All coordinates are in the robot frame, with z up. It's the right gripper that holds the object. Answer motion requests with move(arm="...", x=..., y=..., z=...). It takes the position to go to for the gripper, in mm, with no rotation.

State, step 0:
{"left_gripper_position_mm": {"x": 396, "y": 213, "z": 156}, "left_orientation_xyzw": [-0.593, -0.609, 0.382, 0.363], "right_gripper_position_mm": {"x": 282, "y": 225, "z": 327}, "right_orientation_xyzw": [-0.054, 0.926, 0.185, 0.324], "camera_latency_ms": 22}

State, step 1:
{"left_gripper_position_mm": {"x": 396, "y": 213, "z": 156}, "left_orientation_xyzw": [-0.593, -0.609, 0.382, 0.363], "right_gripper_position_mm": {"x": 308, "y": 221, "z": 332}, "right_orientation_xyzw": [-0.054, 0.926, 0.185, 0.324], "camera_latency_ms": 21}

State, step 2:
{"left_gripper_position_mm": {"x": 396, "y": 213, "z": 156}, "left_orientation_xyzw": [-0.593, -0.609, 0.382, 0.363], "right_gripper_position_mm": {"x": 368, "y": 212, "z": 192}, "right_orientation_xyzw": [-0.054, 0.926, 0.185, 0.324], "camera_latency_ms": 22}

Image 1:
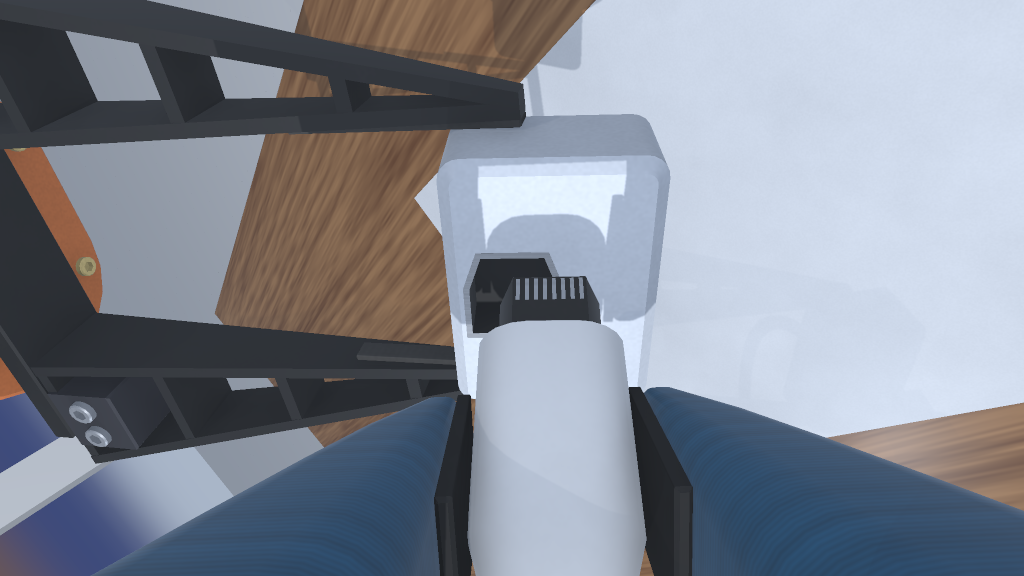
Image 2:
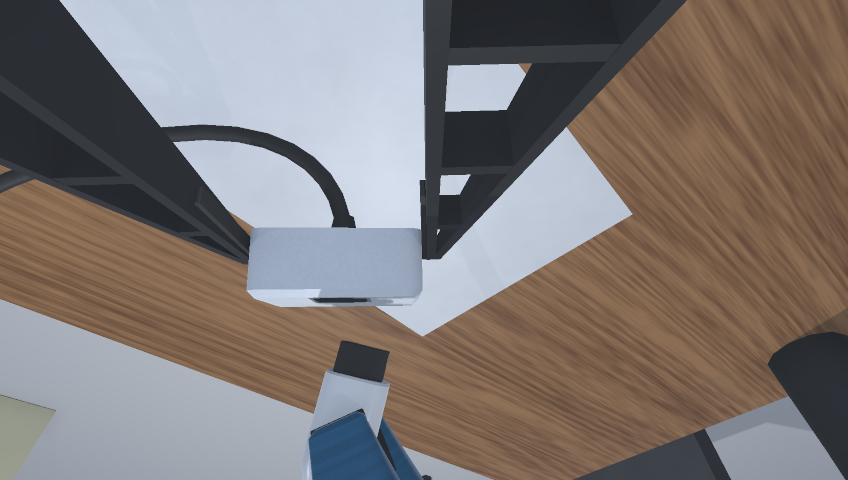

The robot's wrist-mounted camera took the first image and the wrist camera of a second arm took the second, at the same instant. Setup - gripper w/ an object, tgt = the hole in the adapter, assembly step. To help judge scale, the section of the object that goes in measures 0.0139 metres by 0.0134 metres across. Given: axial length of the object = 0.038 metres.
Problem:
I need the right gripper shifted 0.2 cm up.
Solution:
move(arm="right", x=368, y=212, z=194)
